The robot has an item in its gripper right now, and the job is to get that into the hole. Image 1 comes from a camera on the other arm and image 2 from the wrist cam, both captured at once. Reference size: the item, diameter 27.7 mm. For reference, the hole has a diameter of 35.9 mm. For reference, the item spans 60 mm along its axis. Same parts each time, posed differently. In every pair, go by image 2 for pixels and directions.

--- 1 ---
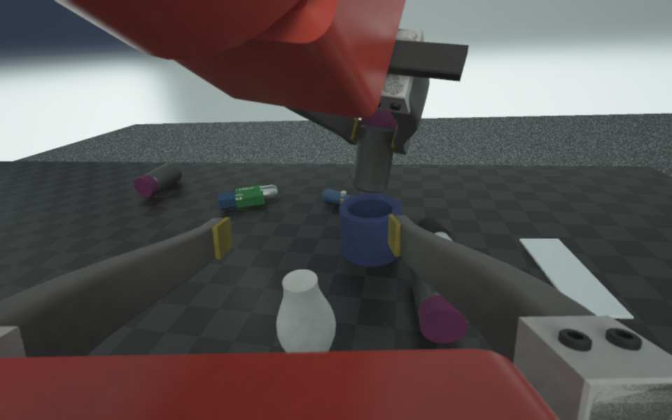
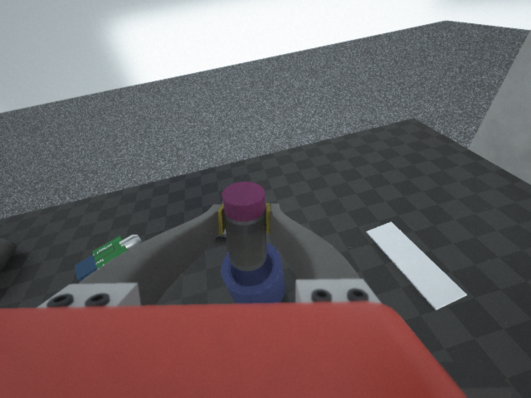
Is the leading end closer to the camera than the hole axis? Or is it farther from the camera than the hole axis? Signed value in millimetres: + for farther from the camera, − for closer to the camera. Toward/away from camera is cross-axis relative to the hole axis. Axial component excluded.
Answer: -6
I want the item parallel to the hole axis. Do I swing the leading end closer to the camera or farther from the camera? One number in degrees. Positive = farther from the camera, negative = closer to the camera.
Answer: 4.8
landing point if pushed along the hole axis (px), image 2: (252, 270)

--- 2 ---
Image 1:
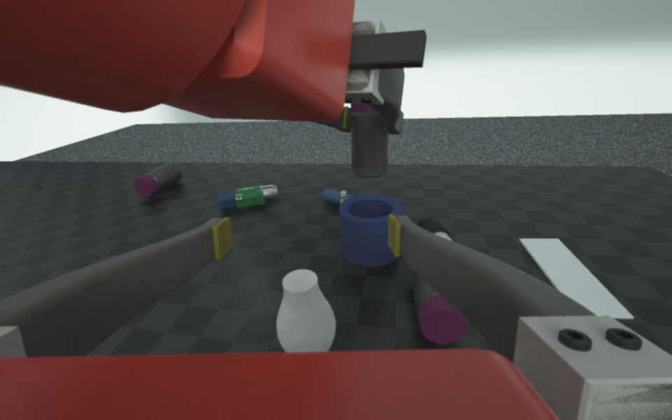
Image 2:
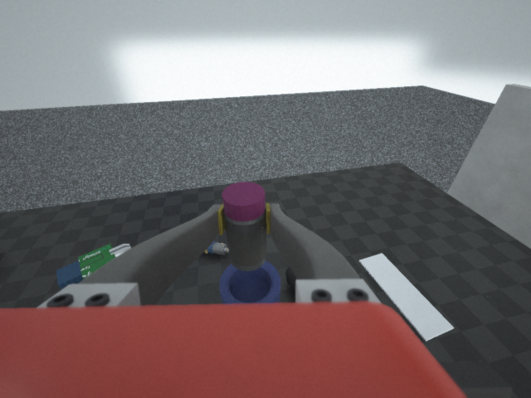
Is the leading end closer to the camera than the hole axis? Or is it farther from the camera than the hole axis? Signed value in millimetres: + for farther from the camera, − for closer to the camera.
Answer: 0
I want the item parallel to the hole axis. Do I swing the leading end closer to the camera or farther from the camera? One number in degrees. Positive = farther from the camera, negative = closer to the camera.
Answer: 0.0
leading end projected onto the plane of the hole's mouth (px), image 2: (250, 281)

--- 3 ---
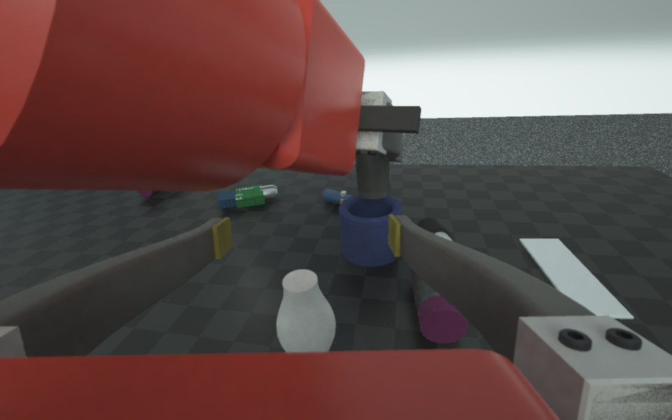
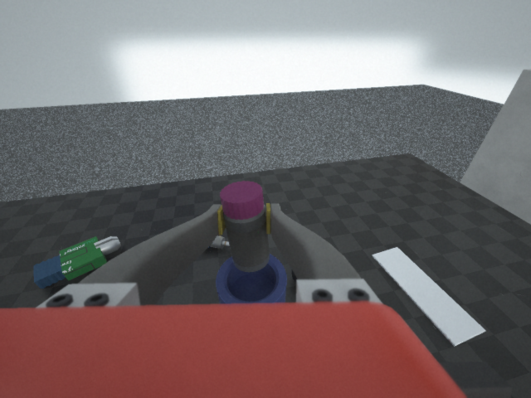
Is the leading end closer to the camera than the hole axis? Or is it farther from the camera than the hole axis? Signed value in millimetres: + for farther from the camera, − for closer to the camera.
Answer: 12
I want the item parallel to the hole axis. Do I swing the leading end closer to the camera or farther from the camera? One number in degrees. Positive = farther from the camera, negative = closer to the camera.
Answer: 3.3
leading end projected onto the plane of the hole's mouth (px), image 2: (251, 263)

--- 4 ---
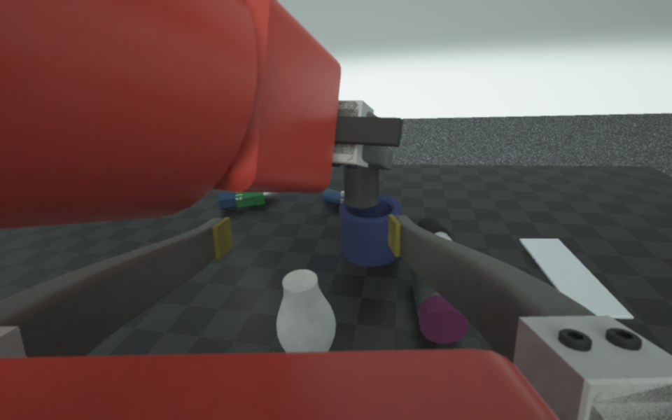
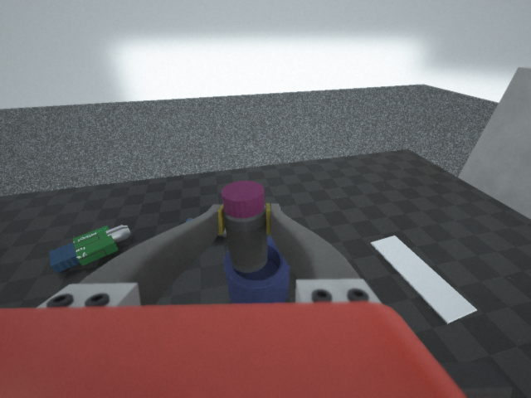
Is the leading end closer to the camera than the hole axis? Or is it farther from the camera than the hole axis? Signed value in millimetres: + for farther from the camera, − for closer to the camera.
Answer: -4
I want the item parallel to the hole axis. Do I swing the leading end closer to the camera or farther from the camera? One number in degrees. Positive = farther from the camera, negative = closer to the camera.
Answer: 4.8
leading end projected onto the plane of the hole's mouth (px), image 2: (249, 263)

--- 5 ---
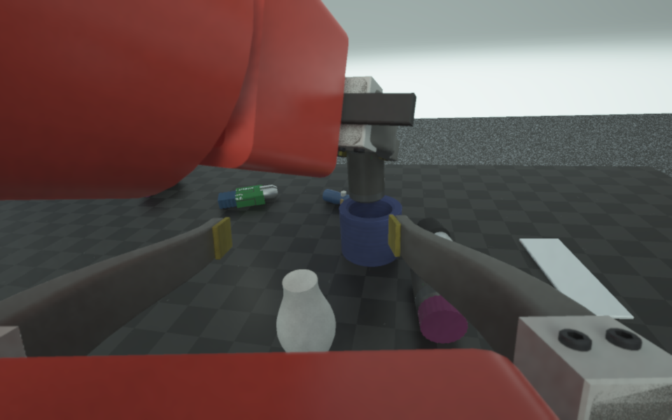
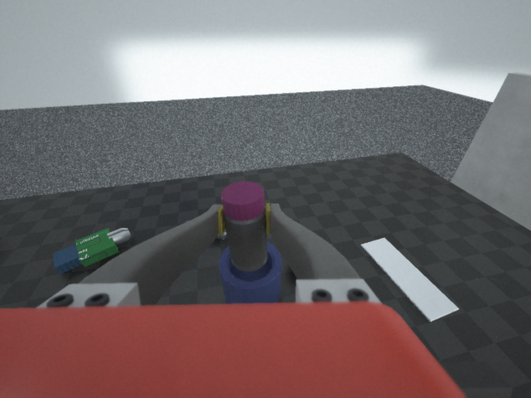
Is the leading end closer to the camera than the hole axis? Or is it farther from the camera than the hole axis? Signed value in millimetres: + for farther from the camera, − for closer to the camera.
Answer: -8
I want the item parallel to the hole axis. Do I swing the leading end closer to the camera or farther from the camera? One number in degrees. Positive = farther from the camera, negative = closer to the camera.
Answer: 1.1
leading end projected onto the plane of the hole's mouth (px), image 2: (250, 268)

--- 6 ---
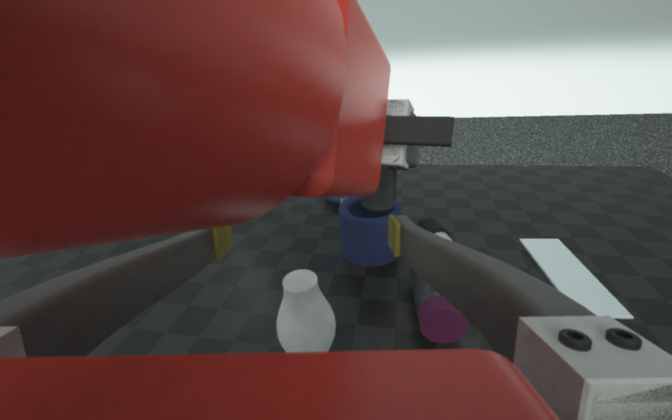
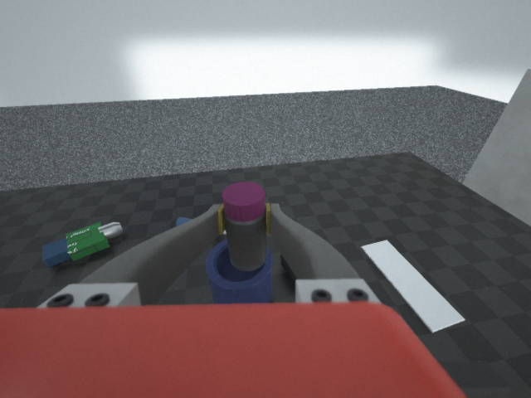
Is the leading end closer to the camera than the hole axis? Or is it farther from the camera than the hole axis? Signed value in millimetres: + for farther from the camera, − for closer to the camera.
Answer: -2
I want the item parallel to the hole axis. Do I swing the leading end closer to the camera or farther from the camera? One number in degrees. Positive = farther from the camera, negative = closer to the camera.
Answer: 0.0
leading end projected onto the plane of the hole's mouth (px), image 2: (248, 260)
